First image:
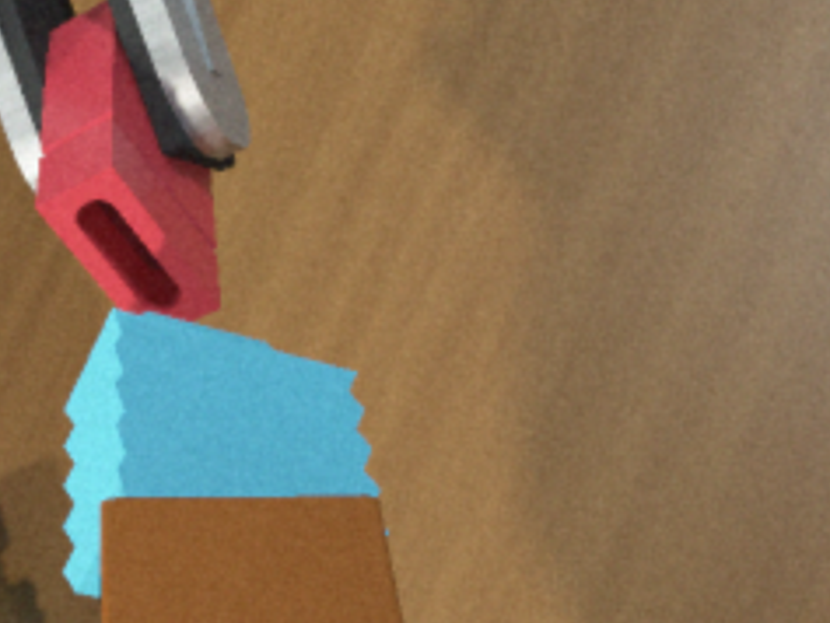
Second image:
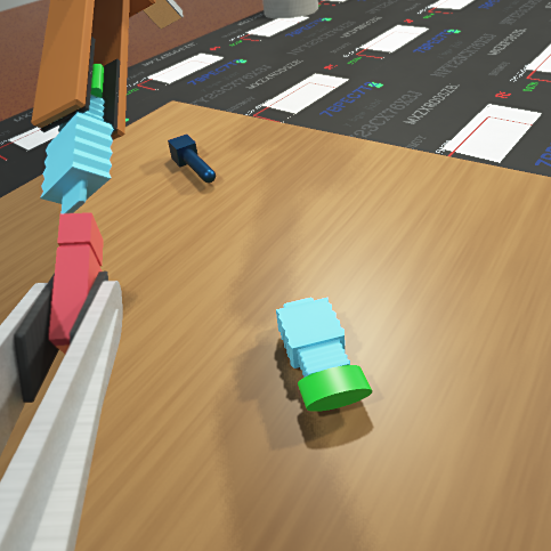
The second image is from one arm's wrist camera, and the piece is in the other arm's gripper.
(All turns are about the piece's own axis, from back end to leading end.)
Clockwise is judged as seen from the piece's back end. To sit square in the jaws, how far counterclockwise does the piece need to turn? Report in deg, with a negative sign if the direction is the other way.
+19

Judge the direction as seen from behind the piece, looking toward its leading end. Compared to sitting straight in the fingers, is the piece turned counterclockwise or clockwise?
clockwise

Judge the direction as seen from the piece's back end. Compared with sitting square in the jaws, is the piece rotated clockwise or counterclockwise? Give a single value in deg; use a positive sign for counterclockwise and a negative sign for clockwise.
-19
